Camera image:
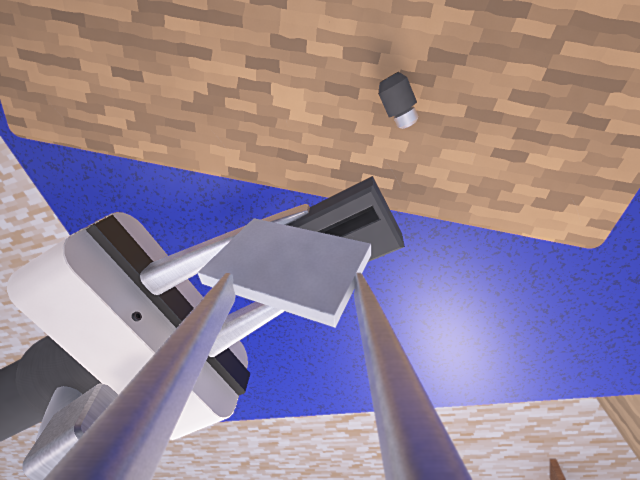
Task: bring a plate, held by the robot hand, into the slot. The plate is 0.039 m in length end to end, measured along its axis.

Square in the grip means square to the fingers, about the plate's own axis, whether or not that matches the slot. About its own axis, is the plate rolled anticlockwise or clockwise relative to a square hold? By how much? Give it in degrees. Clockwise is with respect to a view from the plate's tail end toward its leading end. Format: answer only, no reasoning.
4° anticlockwise

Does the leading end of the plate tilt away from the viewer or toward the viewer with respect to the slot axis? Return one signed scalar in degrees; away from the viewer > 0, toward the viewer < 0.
-16

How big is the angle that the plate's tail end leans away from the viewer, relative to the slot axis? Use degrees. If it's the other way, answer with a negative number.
16

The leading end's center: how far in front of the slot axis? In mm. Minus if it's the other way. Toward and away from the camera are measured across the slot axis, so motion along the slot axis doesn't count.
5.1

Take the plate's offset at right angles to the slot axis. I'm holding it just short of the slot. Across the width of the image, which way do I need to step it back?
To the right.

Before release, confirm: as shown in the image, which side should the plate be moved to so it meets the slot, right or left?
Right

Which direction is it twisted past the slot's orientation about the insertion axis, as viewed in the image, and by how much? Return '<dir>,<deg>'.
clockwise,29

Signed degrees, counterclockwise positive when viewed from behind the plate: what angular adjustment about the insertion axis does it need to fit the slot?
+29

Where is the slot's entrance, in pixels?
[320, 238]

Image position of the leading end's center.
[309, 235]

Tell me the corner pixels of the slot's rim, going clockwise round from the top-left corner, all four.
[268, 255], [372, 206], [379, 219], [275, 266]

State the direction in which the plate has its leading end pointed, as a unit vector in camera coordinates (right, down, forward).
[0.41, -0.58, 0.70]

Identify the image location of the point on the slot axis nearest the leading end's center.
[317, 248]

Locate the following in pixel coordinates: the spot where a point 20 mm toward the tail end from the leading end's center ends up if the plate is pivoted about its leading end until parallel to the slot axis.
[300, 258]

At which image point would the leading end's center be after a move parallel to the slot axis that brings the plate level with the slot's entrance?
[312, 225]
